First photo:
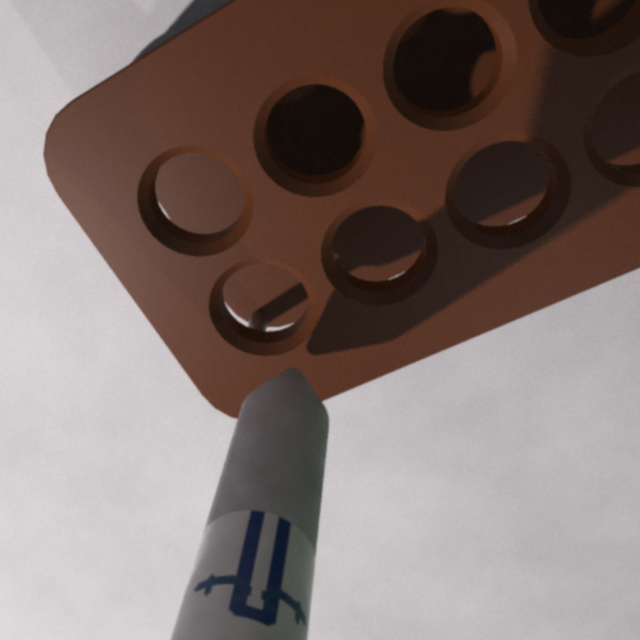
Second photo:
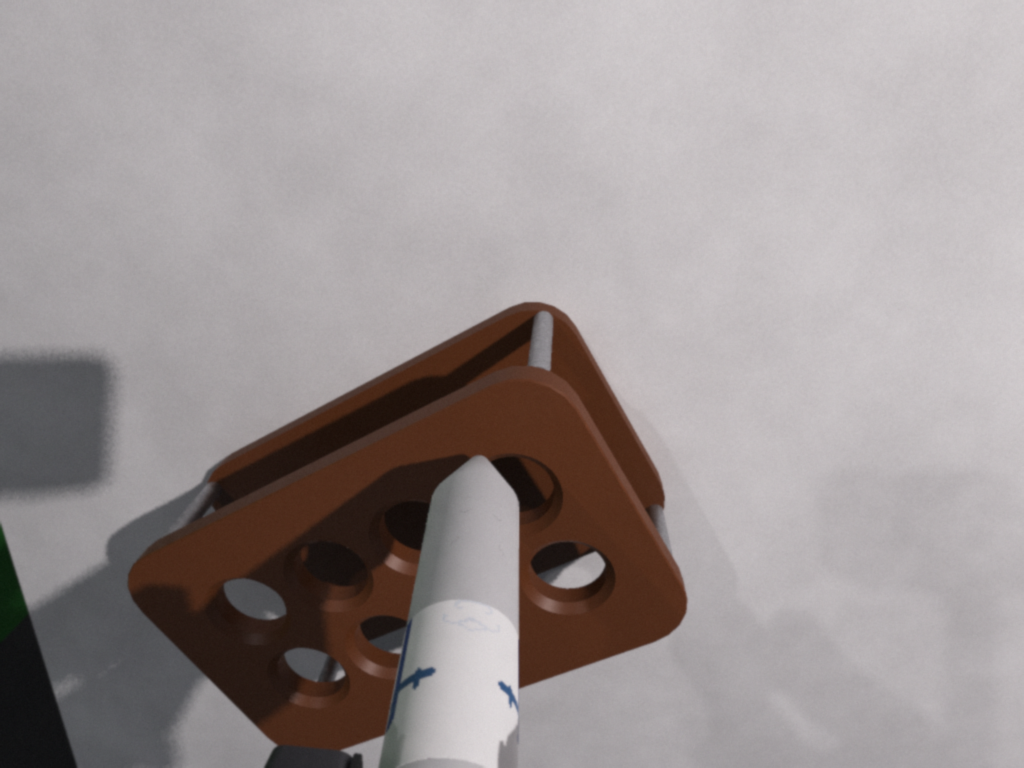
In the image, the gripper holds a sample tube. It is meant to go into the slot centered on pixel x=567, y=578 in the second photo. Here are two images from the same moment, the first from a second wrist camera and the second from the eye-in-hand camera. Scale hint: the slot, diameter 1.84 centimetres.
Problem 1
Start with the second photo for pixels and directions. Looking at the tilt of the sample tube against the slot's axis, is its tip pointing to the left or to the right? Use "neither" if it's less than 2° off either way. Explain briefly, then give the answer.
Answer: Tip at (479, 463)
50 mm back along its center line: (459, 662)
If it were straight, that would be at (436, 656)
The difference has a component of 23.2 px to the right
At about 7.16 px/mm, that's 23.2 / 7.16 = 3.2 mm
Its back end leans asin(3.2 / 50) = 4° that way, so its tip points to the left
Answer: left

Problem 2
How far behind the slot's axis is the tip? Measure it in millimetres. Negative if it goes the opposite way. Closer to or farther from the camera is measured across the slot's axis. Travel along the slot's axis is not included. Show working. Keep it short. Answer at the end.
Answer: The second photo: tip at (479, 463), slot at (567, 578)
The first photo: tip at (293, 376), slot at (195, 202)
Let g be the gap along the axis, d the offset away from the second photo's camera, and s the offset to the right in the second photo
s ≈ -21.5 mm
In the second photo it looks -22.2 mm out along the axis: 0.66 g + 0.75 d + 0.07 s = -22.2
In the first photo it looks 22.0 mm out along the axis: 0.38 g - 0.85 d + 0.37 s = 22.0
Solving: g = 5.8 mm, d = -32.7 mm
Answer: -32.7

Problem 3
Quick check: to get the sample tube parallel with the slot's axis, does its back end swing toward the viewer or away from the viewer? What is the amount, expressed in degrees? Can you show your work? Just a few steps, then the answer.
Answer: If it were straight, the sample tube would be seen about 33° from end-on
It's seen about 34° from end-on
Its back end leans 34 - 33 = 1° away from the viewer, so its tip points toward the viewer
Answer: toward, 1°
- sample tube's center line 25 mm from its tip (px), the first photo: (276, 456)
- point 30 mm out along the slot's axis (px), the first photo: (160, 271)
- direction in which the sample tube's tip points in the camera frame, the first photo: [0.14, -0.41, 0.90]
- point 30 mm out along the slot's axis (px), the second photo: (567, 685)
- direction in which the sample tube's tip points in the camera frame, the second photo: [0.01, -0.45, 0.89]
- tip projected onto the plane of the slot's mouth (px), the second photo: (482, 449)
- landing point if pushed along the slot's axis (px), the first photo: (294, 360)

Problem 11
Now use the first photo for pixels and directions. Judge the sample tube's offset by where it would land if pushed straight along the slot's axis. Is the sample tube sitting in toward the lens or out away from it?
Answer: out

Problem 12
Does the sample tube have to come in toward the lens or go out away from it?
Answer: in

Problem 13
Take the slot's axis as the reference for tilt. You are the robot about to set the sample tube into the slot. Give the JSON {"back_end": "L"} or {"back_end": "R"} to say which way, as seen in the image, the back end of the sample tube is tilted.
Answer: {"back_end": "L"}

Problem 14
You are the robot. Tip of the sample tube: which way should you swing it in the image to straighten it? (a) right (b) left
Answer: b
